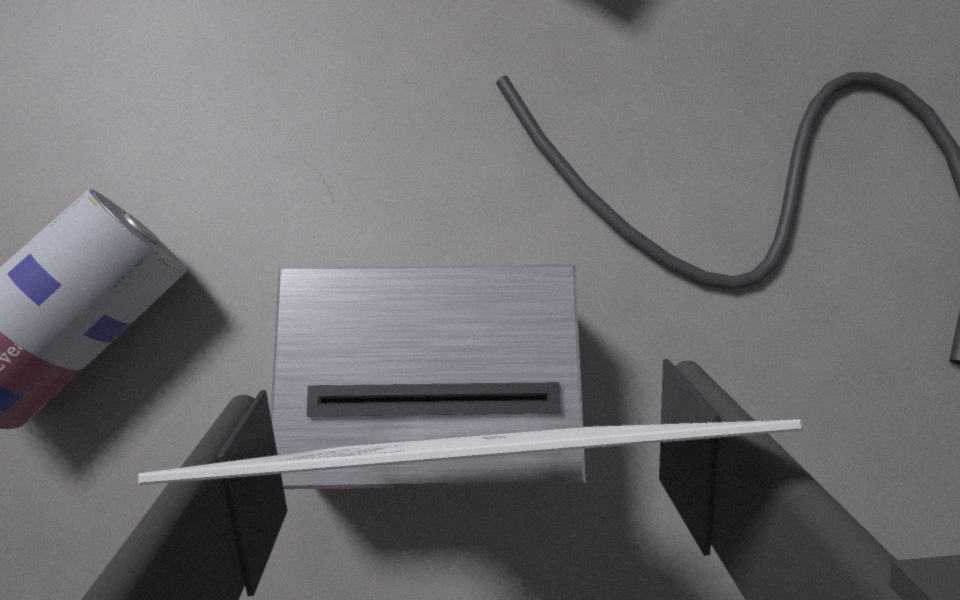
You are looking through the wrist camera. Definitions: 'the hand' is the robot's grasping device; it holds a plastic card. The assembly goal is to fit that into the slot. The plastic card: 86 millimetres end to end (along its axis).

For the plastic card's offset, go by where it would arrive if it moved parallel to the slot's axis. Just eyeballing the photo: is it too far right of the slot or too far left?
It's too far right.

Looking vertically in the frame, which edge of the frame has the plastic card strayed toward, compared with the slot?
The bottom edge

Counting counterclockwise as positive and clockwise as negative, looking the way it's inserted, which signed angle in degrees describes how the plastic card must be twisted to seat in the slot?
-4°

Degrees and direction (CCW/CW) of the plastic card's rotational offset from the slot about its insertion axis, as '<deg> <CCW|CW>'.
4 CCW
